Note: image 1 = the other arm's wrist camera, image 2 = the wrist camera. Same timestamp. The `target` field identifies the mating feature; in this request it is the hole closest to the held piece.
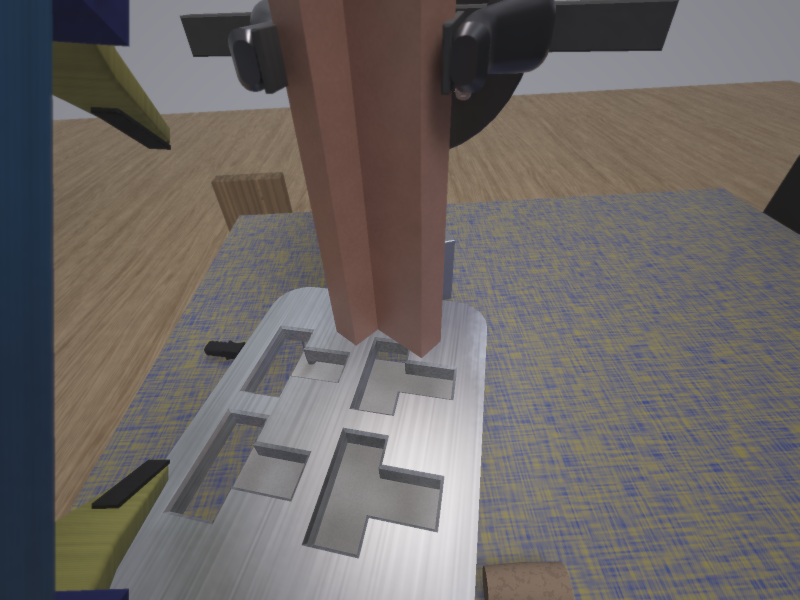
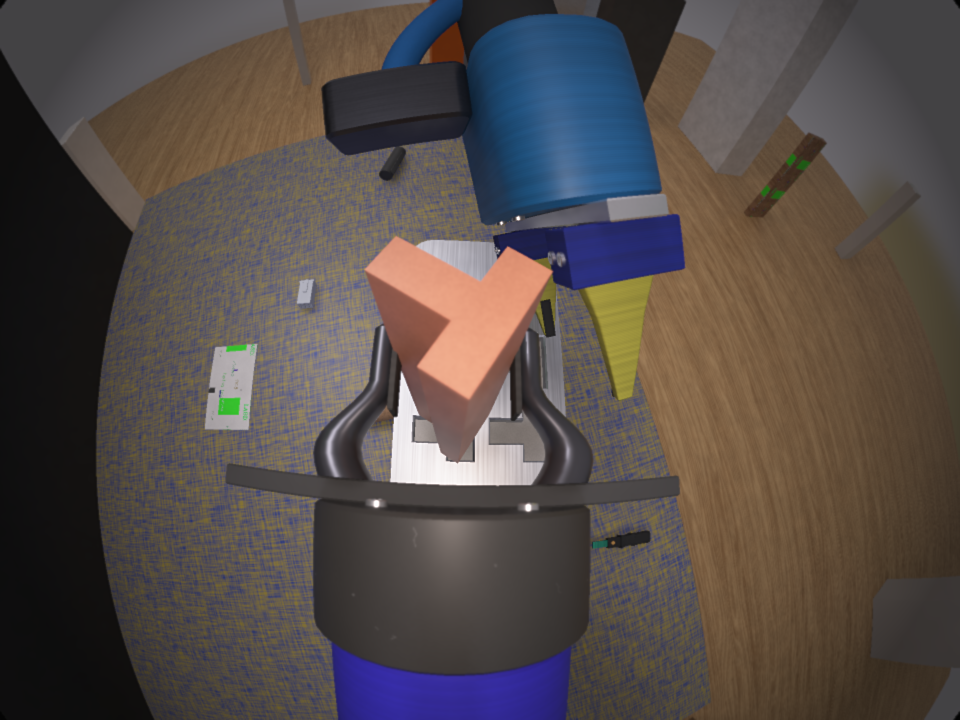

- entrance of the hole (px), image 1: [408, 376]
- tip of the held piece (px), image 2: [448, 422]
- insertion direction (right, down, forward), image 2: [-0.07, 0.35, 0.93]
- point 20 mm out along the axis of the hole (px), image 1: [406, 338]
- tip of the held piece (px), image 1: [397, 328]
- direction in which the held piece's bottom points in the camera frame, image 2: [-0.07, 0.35, 0.93]
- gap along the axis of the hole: 24 mm

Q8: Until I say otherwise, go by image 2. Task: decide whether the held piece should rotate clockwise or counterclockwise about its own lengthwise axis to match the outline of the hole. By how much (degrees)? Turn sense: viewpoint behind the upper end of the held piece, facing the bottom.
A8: counterclockwise, 31°

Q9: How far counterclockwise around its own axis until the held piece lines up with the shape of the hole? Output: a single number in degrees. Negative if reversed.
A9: 31
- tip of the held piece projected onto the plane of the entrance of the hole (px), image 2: [449, 431]
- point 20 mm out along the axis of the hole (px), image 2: [442, 423]
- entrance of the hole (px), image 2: [443, 429]
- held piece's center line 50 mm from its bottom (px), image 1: [389, 183]
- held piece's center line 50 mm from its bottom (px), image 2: [447, 395]

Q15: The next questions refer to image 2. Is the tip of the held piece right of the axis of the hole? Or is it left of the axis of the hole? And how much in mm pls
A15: right, 3 mm

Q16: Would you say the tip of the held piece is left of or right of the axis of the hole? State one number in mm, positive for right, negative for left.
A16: 3
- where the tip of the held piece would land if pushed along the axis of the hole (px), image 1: [400, 373]
